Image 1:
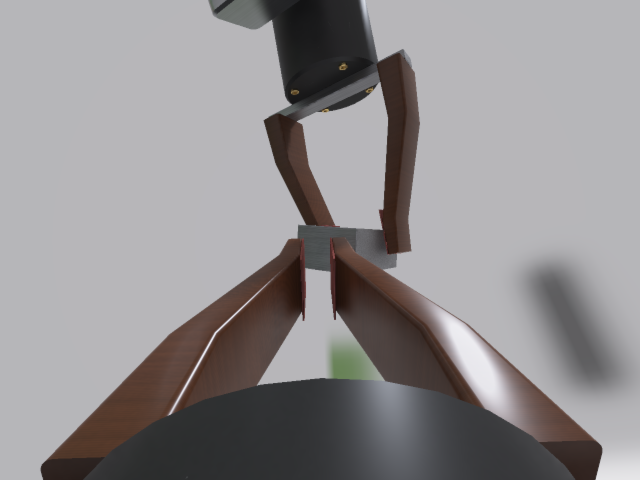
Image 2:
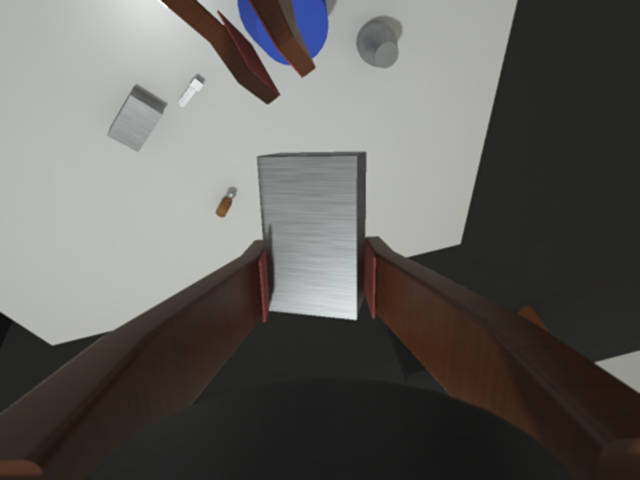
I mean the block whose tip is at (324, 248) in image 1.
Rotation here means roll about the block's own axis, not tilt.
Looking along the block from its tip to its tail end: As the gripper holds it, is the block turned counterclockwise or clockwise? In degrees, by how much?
16° clockwise
